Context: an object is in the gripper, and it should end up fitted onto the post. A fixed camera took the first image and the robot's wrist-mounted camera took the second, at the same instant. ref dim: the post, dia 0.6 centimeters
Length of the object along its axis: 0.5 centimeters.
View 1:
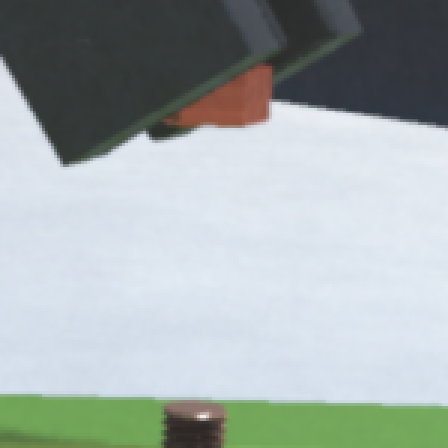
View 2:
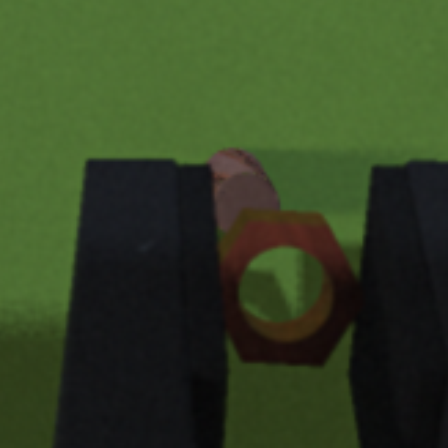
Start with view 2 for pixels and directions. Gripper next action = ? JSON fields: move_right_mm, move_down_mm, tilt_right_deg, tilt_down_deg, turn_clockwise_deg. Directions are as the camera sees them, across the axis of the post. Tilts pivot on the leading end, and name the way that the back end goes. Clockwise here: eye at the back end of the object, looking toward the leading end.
{"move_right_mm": 0.0, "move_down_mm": -0.2, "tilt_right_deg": 0, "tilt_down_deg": 0, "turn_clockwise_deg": 0}
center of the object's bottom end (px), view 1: (207, 120)
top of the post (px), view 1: (195, 407)
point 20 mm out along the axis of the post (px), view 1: (205, 186)
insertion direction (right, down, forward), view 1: [-0.05, 0.99, 0.10]
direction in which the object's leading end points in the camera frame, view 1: [-0.05, 0.99, 0.10]
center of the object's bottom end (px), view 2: (277, 277)
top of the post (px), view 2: (246, 206)
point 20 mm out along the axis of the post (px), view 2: (269, 257)
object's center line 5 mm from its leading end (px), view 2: (285, 293)
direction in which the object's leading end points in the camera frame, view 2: [0.02, 0.04, 1.00]
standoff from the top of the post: 26 mm
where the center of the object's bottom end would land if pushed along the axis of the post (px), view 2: (245, 208)
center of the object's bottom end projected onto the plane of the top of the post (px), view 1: (193, 407)
